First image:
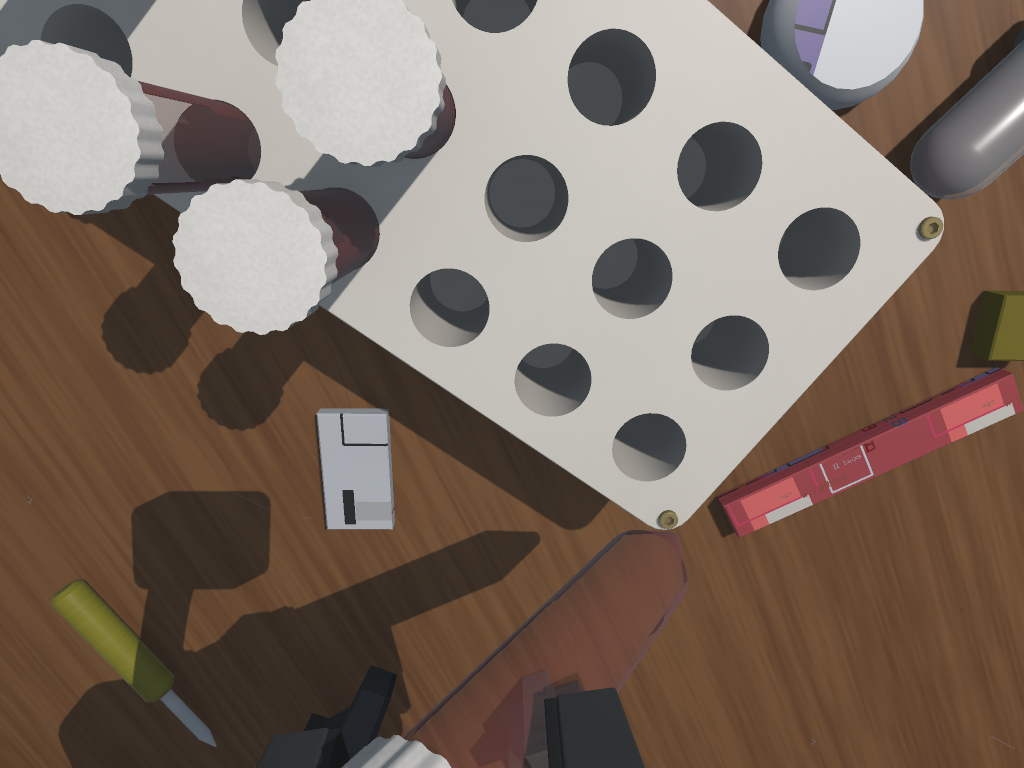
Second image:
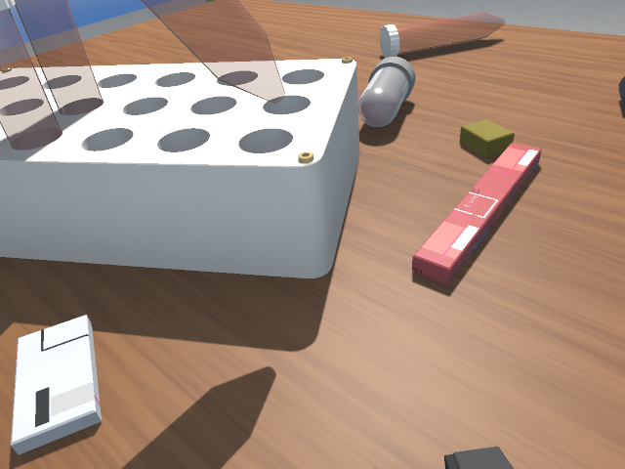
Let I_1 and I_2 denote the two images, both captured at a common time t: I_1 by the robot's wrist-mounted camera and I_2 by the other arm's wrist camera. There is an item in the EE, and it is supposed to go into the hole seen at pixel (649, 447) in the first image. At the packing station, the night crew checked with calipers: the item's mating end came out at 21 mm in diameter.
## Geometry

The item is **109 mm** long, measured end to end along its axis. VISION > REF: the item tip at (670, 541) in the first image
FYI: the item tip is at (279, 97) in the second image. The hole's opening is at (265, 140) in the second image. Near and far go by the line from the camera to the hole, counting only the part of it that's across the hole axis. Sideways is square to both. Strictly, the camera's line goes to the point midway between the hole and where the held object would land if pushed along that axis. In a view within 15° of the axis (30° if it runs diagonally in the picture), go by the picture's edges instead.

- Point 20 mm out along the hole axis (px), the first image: (665, 478)
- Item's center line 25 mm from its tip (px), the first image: (635, 582)
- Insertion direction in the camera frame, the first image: [-0.01, -0.31, 0.95]
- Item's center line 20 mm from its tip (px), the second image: (239, 53)
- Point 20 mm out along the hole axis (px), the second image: (257, 90)
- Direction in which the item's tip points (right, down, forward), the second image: [0.60, 0.54, 0.59]
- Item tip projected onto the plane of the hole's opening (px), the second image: (287, 156)
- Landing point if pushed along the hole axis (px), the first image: (652, 500)
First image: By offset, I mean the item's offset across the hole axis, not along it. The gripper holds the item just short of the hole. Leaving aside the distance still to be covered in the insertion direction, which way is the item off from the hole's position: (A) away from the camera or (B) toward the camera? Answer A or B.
A
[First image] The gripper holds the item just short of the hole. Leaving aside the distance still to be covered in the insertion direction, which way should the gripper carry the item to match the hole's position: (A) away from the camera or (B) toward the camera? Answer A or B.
B
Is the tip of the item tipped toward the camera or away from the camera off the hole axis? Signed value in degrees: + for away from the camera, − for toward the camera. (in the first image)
21
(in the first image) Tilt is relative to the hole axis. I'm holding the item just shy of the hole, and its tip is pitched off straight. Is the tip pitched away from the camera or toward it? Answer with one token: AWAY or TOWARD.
AWAY
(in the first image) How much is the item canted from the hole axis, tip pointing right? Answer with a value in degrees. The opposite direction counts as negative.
26
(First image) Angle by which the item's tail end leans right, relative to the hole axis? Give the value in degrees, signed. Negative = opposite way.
-26
